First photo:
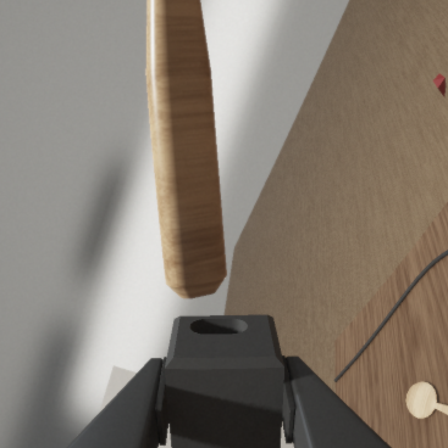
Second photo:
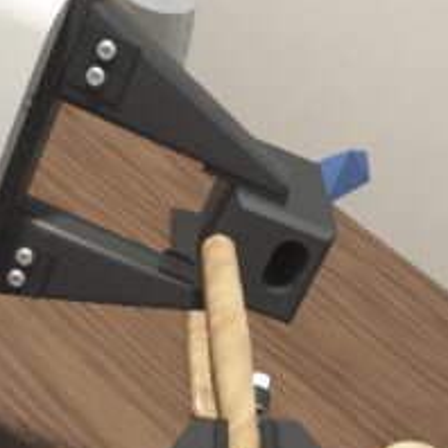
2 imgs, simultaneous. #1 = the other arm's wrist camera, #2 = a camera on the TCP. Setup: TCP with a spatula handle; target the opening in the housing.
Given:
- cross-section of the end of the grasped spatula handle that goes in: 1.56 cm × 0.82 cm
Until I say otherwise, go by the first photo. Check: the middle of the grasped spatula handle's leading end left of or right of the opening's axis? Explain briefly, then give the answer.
Leading end at (198, 293), opening at (218, 326)
Gap along the axis ≈ 20.9 mm
Pushed straight in, it lands at (200, 364)
Its miss has a component of 19.0 px left
Scale that way ≈ 3.54 px/mm
Offset = 19.0 / 3.54 = 5.4 mm
Answer: Left
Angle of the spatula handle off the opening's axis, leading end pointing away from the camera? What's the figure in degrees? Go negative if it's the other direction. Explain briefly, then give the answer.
If it were straight, the spatula handle would be seen about 66° from end-on
It's seen about 69° from end-on
Its tail end leans 69 - 66 = 3° away from the camera, so its leading end points towards the camera
Answer: -3
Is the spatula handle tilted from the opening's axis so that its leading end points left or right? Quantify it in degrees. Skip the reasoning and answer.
3 degrees right
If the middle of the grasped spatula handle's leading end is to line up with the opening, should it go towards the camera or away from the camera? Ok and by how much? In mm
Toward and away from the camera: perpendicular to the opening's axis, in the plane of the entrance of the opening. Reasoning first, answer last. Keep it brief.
The first photo: leading end at (198, 293), opening at (218, 326)
The second photo: leading end at (217, 257), opening at (285, 267)
Let g be the gap along the axis, d the offset away from the first photo's camera, and s the offset to the right in the first photo
s ≈ -5.4 mm
In the first photo it looks 8.2 mm out along the axis: 0.88 g + 0.47 d + 0.01 s = 8.2
In the second photo it looks -16.7 mm across the axis (right is positive): 0.88 d - 0.47 s = -16.7
Solving: g = 21.1 mm, d = -21.9 mm
Answer: 21.9 mm away
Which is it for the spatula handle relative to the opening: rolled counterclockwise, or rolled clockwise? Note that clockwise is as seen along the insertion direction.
Counterclockwise
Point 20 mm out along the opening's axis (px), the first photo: (217, 265)
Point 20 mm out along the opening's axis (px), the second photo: (288, 300)
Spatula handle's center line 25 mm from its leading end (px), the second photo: (222, 300)
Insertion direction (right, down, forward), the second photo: [-0.01, -0.22, 0.98]
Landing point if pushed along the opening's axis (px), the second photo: (219, 225)
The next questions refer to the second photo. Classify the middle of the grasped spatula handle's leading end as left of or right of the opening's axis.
Left
